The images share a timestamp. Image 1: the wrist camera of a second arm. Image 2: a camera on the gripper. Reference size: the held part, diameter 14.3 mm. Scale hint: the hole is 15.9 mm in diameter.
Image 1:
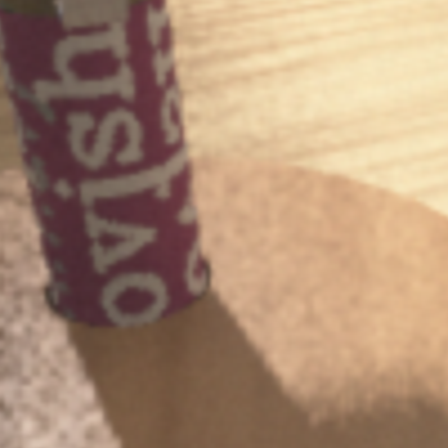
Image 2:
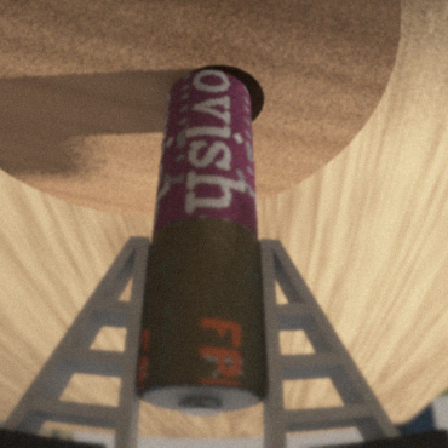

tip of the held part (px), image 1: (130, 289)
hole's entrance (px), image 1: (129, 282)
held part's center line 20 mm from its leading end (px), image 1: (94, 89)
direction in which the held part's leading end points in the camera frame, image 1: [0.01, 0.80, 0.59]
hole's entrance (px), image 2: (218, 101)
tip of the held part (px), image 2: (208, 101)
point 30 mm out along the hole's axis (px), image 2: (219, 252)
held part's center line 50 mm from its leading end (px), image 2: (200, 401)
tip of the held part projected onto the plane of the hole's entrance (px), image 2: (208, 100)
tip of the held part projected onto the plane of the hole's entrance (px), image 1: (130, 290)
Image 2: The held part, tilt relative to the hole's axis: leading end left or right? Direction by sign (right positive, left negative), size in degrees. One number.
0
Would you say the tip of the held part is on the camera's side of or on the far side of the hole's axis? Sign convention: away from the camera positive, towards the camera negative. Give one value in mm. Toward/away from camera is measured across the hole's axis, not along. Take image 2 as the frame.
-0.2
